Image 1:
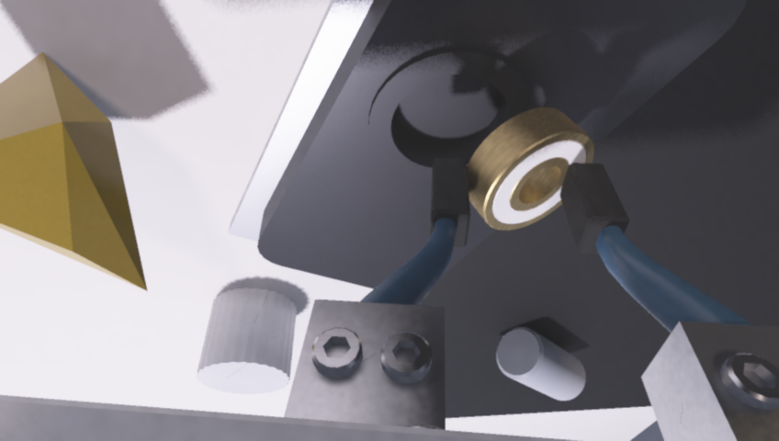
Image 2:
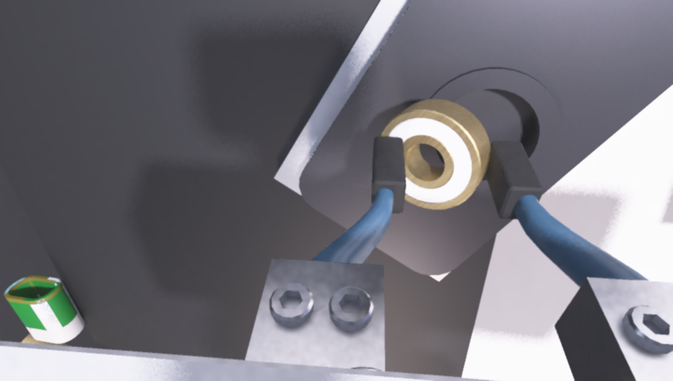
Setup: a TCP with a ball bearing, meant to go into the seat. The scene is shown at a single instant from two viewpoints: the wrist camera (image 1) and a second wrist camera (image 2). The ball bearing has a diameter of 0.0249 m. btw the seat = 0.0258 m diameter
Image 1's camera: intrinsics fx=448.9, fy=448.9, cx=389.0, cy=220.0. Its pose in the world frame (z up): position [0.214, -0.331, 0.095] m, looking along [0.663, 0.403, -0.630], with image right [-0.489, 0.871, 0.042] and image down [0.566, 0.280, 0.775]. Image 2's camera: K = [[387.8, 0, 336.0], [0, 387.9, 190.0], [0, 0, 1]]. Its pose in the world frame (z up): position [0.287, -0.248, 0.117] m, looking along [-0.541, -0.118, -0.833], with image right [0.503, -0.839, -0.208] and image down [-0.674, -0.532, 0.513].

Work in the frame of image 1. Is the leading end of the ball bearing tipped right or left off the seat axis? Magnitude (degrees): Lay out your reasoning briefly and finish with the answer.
Leading end at x=516, y=160
10 mm back along its center line: x=546, y=192
If it were straight, that would be at x=528, y=197
The difference has a component of 19.6 px right
At about 5.51 px/mm, that's 19.6 / 5.51 = 3.6 mm
Its rear end leans asin(3.6 / 10) = 21° that way, so its leading end points left
Answer: left, 21°

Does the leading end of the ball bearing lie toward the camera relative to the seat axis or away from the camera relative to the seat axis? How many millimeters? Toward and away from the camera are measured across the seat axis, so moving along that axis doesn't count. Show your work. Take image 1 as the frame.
Image 1: leading end at x=516, y=160, seat at x=449, y=126
Image 2: leading end at x=437, y=149, seat at x=485, y=137
Let g be the gap along the axis, d the offset away from image 1's camera, and s the offset to the right in image 1
s ≈ 11.6 mm
In image 1 it looks 9.8 mm out along the axis: 0.65 g + 0.76 d - 0.07 s = 9.8
In image 2 it looks -0.4 mm out along the axis: 0.41 g - 0.9 d - 0.1 s = -0.4
Solving: g = 11.3 mm, d = 4.3 mm
Answer: away, 4.3 mm
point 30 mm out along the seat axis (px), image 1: x=470, y=235
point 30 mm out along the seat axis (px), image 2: x=502, y=198
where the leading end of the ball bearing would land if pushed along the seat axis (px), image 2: x=437, y=131
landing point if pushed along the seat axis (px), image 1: x=505, y=125

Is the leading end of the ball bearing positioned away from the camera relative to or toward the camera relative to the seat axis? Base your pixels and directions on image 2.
toward

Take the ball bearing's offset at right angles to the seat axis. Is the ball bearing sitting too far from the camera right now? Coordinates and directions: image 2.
No
